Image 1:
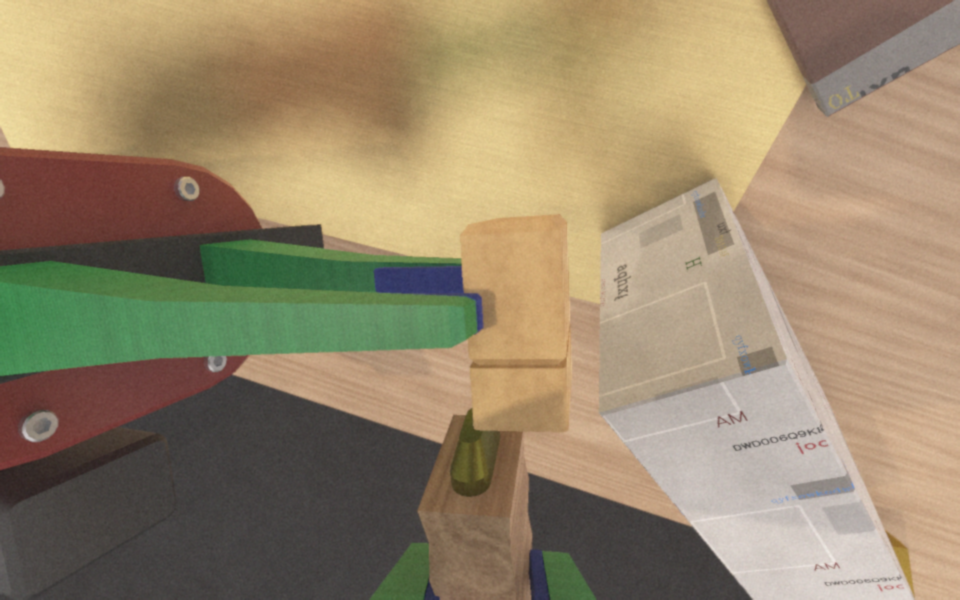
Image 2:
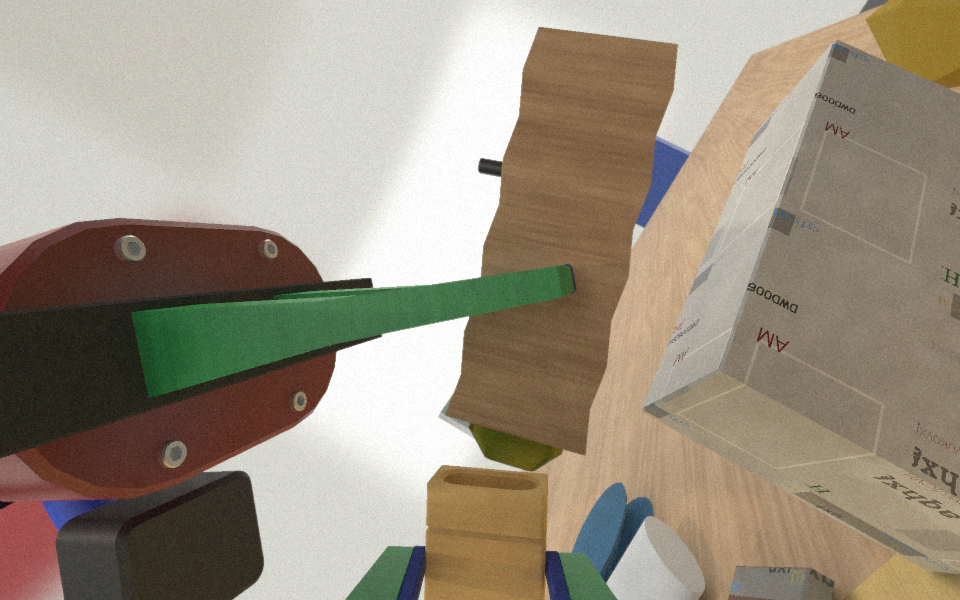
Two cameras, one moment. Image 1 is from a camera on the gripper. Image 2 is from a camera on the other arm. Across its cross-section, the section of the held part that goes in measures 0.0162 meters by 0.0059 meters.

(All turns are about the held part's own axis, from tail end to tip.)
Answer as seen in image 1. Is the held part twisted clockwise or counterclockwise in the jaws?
clockwise
